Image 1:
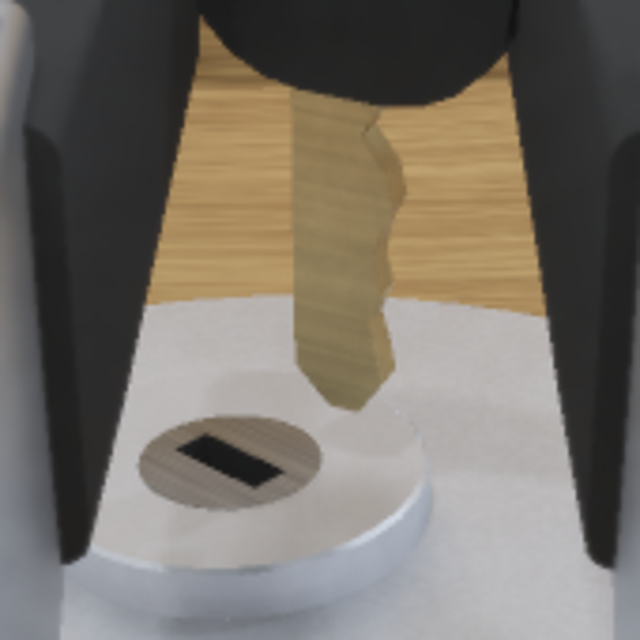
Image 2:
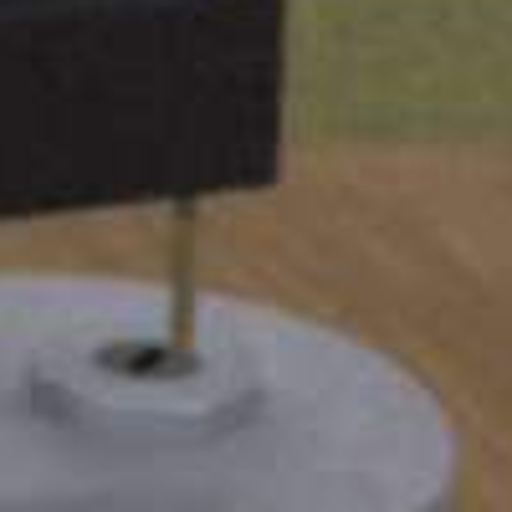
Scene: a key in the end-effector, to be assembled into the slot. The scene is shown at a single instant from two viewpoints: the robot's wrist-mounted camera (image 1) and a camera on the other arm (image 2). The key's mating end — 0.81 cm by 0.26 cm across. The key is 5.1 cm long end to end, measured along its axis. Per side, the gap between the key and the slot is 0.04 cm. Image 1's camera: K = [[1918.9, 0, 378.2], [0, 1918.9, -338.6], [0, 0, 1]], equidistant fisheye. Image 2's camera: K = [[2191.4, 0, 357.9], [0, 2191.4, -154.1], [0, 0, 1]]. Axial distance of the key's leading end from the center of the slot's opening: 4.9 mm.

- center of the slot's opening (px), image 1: (229, 461)
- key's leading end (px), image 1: (351, 400)
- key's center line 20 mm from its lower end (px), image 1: (350, 169)
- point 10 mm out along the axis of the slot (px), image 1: (221, 348)
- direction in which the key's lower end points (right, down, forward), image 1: [0.00, 0.98, 0.21]
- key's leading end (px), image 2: (181, 350)
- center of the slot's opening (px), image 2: (147, 360)
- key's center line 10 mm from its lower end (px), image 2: (183, 273)
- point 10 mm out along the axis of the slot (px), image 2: (155, 284)
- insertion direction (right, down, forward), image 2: [-0.10, 0.99, 0.13]
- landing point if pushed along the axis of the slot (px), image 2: (177, 388)
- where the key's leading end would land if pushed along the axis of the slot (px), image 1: (353, 454)
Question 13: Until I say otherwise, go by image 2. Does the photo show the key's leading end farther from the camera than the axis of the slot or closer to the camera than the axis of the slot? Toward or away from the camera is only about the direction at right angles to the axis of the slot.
closer
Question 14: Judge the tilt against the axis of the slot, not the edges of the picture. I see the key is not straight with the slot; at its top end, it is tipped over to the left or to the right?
It is tipped to the left.
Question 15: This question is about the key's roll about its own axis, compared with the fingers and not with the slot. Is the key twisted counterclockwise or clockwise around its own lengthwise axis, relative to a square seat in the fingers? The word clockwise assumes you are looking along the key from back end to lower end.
clockwise
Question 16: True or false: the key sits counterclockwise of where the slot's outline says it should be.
True.
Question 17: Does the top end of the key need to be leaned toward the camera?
No
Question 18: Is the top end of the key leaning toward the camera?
Yes
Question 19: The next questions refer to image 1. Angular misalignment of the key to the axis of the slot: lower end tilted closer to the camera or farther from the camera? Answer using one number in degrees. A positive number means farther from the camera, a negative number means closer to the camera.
5
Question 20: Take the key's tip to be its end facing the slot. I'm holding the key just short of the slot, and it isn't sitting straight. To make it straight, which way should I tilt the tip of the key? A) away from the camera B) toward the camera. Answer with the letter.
B
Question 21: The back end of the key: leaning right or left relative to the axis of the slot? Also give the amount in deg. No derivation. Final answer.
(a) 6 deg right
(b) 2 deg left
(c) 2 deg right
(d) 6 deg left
c
